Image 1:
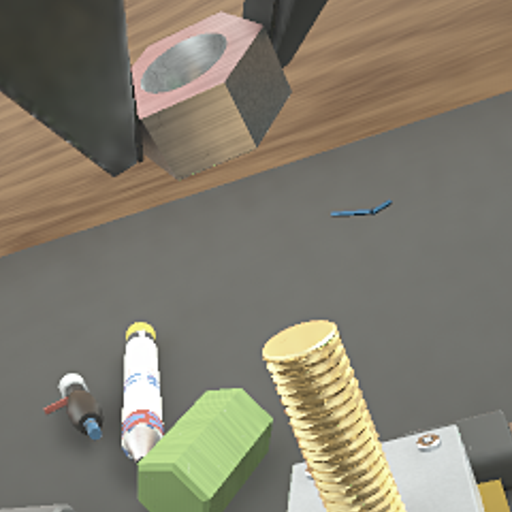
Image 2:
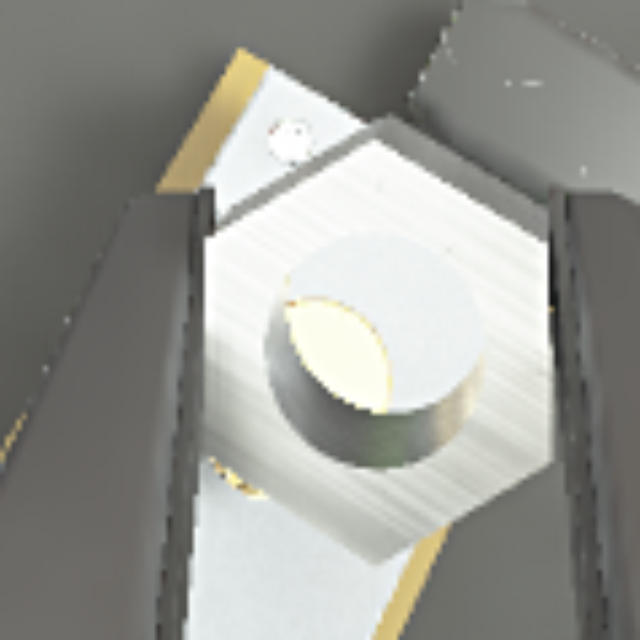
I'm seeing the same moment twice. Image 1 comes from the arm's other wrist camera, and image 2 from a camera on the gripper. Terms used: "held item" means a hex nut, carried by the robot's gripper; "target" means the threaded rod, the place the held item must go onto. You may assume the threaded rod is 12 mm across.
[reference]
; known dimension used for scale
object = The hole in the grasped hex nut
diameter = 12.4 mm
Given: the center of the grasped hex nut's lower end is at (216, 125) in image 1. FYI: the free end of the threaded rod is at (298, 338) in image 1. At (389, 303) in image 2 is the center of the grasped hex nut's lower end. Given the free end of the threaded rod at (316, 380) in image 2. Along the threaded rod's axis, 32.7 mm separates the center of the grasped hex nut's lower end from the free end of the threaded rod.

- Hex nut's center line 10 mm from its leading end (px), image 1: (183, 63)
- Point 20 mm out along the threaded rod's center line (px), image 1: (249, 213)
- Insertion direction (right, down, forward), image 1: [0.38, 0.88, 0.29]
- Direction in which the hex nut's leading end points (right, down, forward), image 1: [0.44, 0.63, 0.64]
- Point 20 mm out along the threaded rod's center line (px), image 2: (352, 346)
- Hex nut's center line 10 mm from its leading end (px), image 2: (375, 348)
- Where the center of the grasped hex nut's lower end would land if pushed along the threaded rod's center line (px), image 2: (322, 367)
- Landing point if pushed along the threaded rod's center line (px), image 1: (298, 335)
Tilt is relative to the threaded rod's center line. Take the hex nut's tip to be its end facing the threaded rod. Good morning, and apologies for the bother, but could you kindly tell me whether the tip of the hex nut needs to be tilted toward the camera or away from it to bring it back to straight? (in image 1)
Toward
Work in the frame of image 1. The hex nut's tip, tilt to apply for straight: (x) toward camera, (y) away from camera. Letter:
x
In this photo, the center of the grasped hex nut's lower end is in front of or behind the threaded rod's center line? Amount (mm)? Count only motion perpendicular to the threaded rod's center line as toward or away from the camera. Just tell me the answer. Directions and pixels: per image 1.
1 mm behind
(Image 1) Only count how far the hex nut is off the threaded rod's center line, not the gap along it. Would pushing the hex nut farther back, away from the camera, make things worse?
Yes
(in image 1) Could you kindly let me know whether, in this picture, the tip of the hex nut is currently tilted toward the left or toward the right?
The tip is tilted toward the right.
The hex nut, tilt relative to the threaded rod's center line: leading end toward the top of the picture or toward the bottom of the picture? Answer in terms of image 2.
Up
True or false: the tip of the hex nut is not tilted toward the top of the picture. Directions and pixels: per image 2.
False
